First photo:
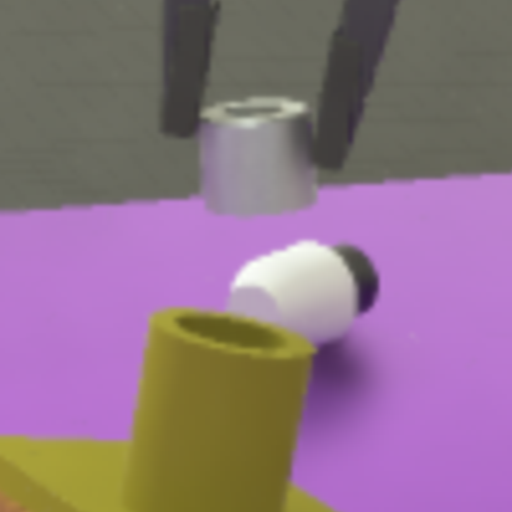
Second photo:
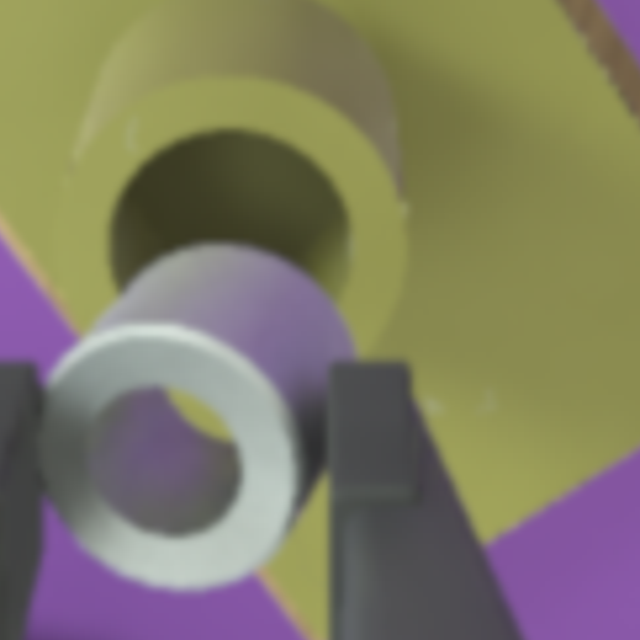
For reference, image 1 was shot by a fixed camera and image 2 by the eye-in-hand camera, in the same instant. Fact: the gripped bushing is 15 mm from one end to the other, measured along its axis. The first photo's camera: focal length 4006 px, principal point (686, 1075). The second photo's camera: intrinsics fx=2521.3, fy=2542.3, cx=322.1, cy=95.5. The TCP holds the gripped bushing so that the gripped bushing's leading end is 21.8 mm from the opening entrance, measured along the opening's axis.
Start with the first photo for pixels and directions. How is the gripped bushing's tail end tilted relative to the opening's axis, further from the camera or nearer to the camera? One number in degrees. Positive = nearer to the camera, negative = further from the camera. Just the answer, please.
1
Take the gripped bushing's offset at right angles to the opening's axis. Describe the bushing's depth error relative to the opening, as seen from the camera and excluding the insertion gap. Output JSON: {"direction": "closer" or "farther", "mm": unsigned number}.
{"direction": "closer", "mm": 1}
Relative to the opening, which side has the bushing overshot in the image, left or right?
Right
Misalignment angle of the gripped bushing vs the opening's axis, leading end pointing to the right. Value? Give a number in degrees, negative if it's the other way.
15
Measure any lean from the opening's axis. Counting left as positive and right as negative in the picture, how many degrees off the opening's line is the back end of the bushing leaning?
15°
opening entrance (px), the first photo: (232, 332)
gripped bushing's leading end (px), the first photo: (261, 204)
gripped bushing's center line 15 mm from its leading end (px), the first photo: (252, 110)
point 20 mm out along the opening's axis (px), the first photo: (253, 212)
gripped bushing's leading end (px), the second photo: (233, 370)
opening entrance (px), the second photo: (230, 247)
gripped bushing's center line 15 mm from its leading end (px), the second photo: (164, 462)
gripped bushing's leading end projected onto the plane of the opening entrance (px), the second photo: (242, 263)
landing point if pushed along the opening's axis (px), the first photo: (237, 335)
